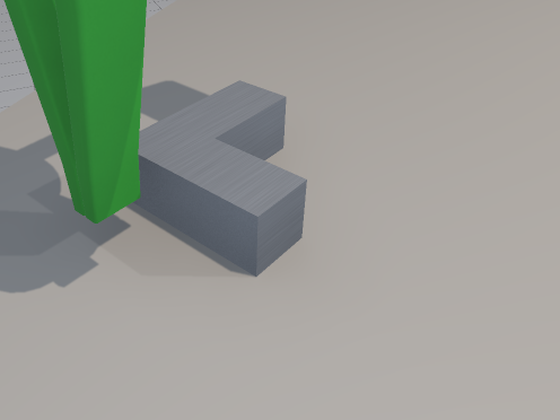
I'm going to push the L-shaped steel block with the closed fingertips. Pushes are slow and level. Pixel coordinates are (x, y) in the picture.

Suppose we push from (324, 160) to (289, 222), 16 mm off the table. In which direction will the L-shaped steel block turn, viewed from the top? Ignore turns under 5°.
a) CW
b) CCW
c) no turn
a
